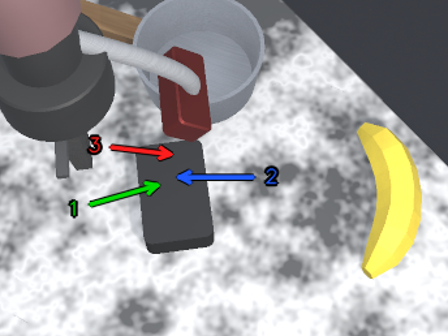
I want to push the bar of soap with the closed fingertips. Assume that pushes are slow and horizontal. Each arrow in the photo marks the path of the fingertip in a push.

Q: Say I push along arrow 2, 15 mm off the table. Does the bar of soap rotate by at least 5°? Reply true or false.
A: true
